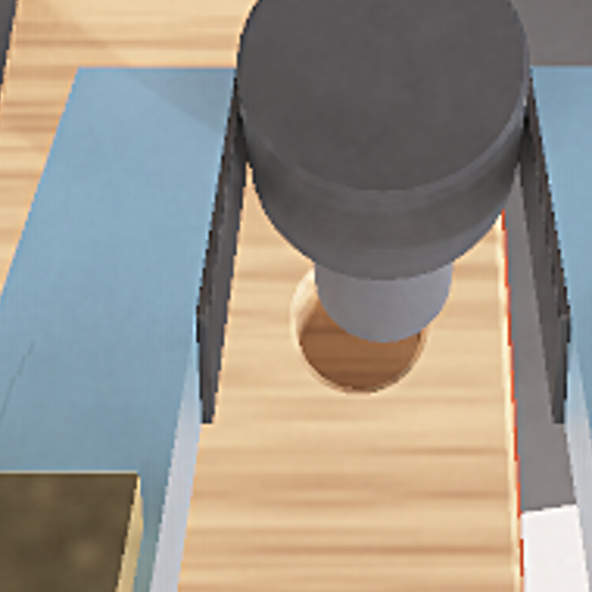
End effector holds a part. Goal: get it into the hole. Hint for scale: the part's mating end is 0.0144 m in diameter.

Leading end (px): (383, 270)
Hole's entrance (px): (359, 318)
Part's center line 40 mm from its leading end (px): (383, 81)
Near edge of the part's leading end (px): (385, 342)
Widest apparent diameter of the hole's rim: 133 px
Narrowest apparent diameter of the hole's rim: 126 px
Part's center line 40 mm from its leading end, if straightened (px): (382, 104)
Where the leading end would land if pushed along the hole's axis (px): (383, 330)
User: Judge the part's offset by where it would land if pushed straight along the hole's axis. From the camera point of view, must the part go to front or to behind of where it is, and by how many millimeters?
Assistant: To behind, 1 mm
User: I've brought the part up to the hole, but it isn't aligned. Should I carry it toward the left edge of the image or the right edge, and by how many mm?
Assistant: The left edge, 3 mm
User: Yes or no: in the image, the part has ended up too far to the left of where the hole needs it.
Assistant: No
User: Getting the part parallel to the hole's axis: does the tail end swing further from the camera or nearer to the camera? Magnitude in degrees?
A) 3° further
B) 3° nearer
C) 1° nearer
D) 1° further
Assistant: B
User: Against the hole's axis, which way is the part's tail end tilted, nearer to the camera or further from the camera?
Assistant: Further
